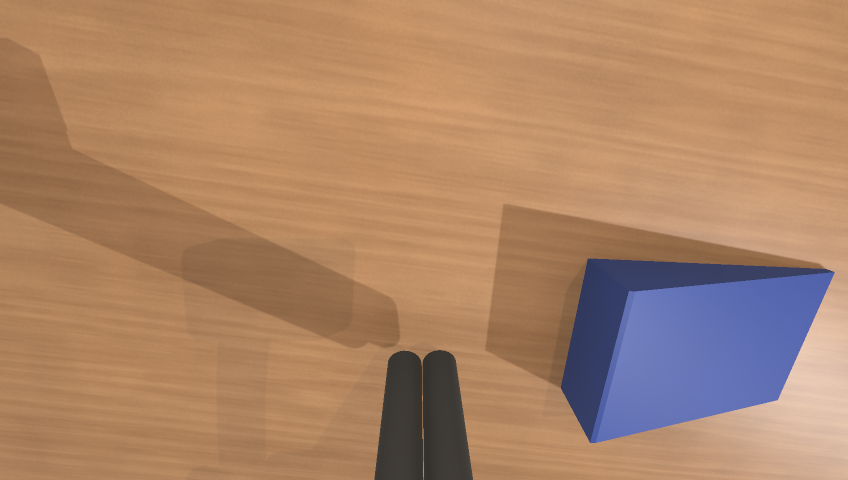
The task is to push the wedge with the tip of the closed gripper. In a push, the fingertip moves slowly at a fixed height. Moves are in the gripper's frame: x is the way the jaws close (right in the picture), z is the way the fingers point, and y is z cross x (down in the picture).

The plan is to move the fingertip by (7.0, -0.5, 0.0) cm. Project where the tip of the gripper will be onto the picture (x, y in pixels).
(620, 359)

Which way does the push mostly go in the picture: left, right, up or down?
right

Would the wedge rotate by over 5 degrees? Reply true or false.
false
